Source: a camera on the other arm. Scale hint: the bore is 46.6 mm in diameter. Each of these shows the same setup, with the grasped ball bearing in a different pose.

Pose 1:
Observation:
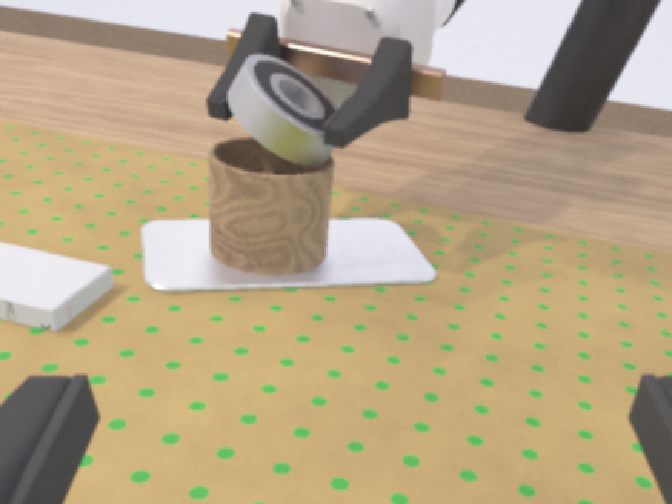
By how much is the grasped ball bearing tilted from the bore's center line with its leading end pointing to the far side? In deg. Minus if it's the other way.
13.4
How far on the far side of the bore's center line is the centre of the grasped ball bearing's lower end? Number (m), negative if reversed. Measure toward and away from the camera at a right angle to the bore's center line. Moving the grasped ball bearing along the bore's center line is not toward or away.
0.0016

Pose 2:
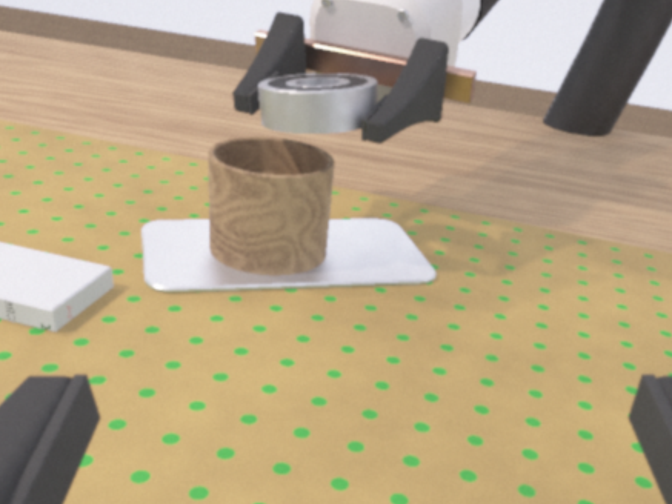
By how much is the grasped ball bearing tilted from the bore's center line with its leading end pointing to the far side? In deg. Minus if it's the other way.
-3.5

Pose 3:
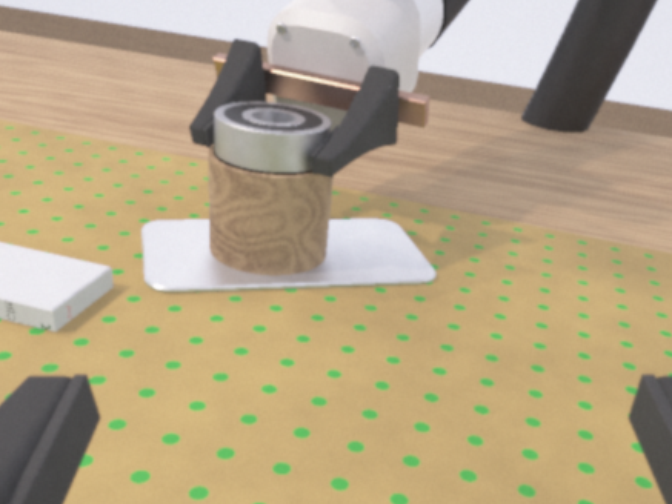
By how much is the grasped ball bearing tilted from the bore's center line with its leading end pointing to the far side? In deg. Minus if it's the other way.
0.0
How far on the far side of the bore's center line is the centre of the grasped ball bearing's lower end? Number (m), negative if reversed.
0.0000

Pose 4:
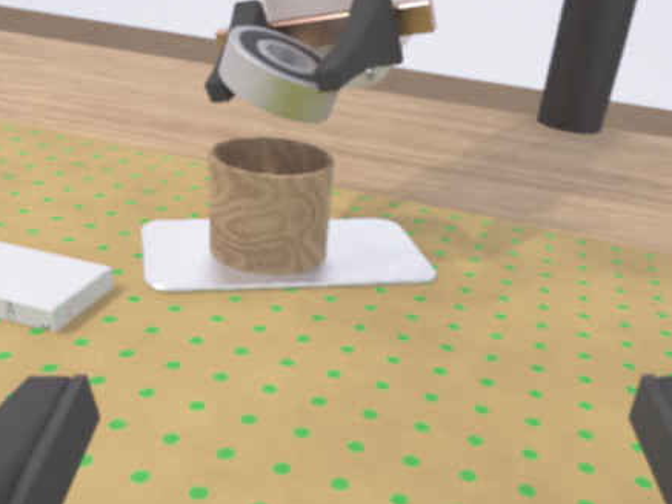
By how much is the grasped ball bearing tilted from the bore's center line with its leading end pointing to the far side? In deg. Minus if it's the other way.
9.0
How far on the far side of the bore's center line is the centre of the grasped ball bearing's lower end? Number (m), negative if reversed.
0.0062

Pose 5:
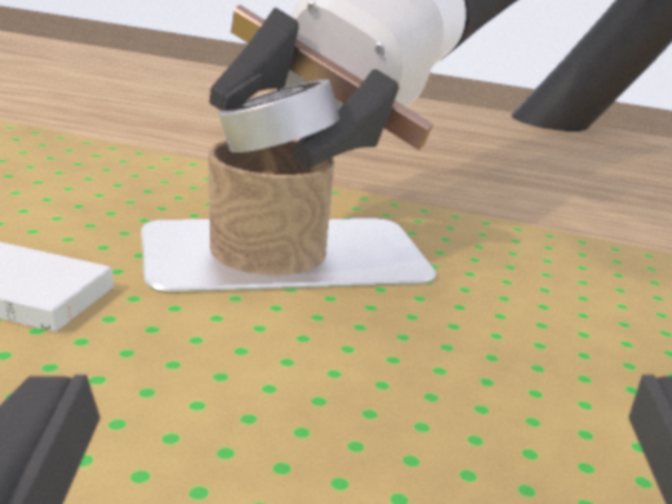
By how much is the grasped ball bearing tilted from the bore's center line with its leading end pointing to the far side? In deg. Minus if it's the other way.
-7.5
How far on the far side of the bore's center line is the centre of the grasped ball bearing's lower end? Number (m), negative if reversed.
0.0018

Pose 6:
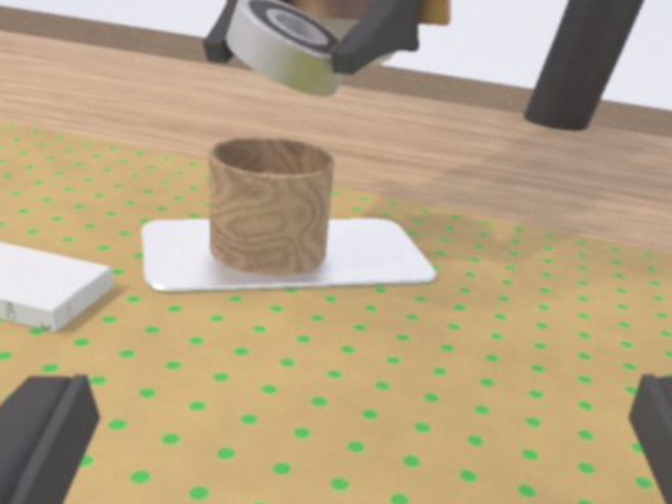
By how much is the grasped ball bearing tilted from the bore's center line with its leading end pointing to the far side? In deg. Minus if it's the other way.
8.4
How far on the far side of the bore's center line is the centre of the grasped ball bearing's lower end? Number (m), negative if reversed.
0.0059
